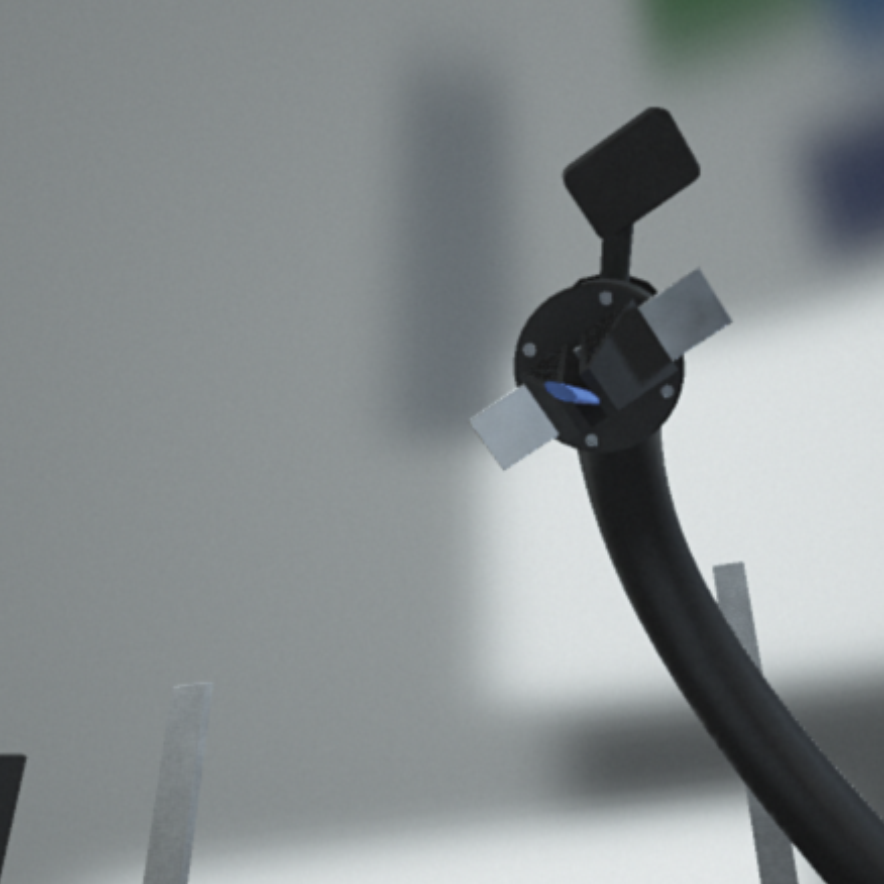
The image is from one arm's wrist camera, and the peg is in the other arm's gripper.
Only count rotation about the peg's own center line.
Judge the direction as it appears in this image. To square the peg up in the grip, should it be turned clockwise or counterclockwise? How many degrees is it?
clockwise, 32.0°
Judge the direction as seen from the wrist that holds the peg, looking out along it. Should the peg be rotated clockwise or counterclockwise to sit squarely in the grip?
counterclockwise
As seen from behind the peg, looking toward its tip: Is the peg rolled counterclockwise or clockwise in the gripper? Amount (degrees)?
clockwise, 32.0°
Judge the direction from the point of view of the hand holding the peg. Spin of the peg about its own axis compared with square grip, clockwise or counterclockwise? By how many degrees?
clockwise, 32.0°
